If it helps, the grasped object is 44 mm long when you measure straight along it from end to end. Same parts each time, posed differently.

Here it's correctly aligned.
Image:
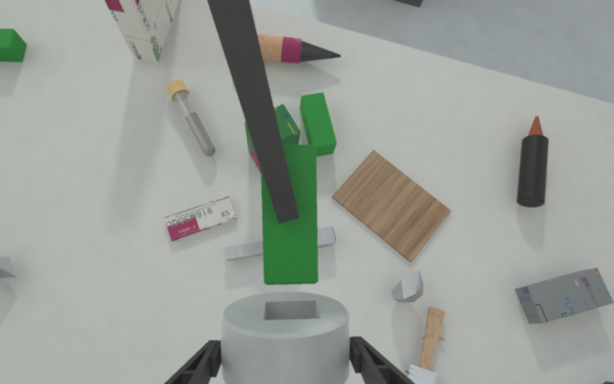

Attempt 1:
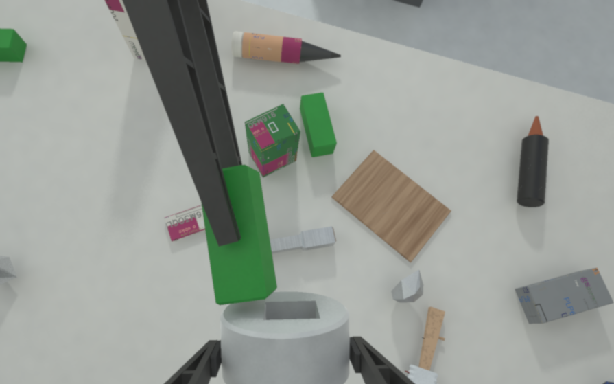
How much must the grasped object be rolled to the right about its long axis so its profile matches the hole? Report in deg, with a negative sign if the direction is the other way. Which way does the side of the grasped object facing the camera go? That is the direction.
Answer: +9.7

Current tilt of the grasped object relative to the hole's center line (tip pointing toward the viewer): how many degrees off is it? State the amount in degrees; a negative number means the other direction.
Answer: +8.7
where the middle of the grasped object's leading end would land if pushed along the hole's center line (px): (248, 309)

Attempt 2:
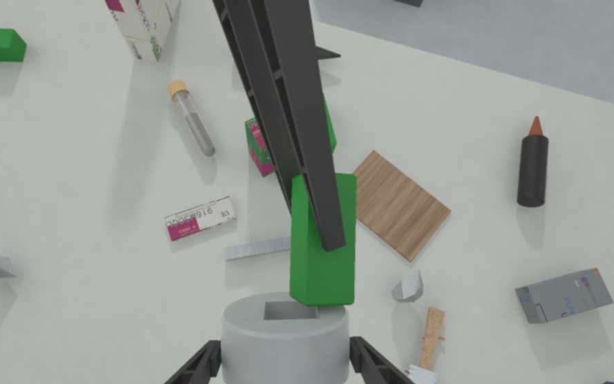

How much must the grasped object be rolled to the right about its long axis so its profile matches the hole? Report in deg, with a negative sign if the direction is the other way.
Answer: -16.9

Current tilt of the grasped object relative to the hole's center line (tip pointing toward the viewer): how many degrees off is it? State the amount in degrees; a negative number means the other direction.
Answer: +7.6
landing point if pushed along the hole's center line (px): (320, 306)

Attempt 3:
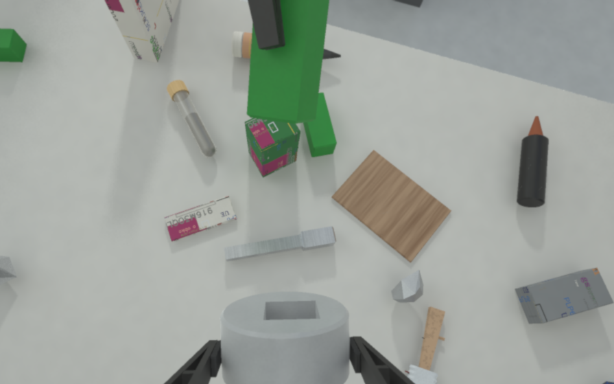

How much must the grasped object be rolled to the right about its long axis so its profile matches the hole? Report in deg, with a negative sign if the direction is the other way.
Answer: +23.8

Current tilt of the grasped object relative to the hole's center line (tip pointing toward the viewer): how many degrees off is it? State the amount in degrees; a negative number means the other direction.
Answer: -12.5
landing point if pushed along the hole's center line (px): (286, 308)

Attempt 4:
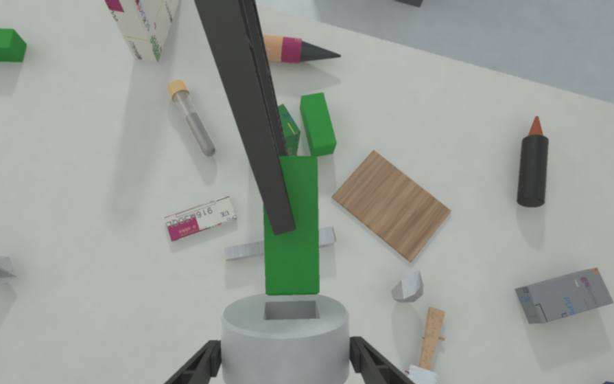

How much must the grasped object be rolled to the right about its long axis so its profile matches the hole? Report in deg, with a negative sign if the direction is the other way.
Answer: 0.0

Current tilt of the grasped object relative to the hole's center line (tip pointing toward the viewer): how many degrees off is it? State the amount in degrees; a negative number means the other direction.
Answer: +0.1
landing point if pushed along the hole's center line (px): (292, 309)

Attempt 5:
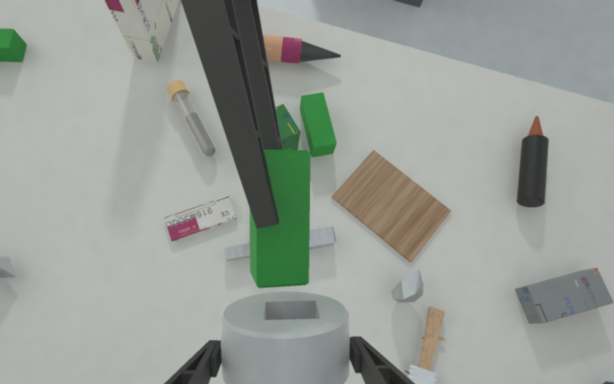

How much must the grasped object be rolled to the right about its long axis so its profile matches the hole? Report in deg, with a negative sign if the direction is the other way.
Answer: -11.6

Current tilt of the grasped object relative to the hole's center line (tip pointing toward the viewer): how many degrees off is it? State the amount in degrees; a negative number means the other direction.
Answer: -1.8
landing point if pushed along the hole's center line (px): (278, 307)

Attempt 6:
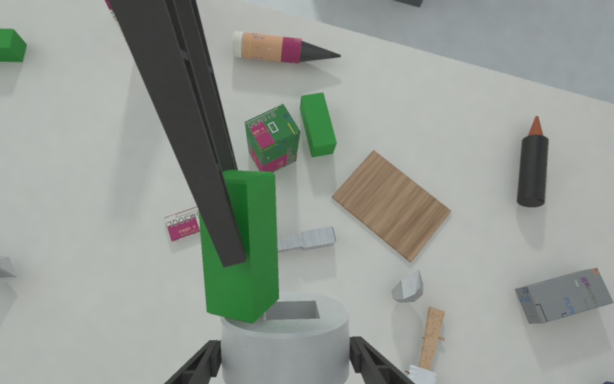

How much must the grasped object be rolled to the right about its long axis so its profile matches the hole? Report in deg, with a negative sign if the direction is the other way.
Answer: +26.4

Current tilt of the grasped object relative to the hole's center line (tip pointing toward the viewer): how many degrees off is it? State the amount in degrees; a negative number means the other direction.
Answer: -8.8
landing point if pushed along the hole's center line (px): (244, 315)

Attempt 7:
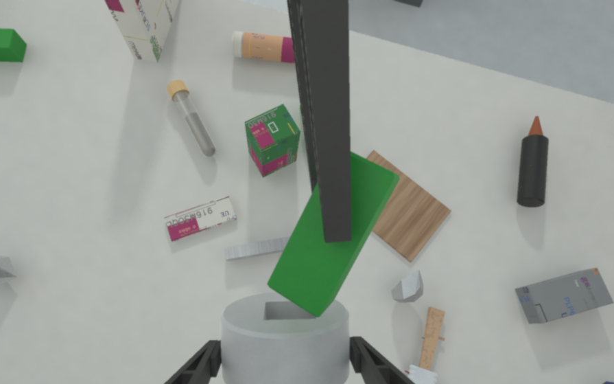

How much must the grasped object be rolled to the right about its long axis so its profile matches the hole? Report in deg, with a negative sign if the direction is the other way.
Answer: +21.1

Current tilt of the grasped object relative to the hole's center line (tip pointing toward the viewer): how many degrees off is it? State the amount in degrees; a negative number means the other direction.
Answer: -7.3
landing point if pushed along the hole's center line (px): (301, 328)
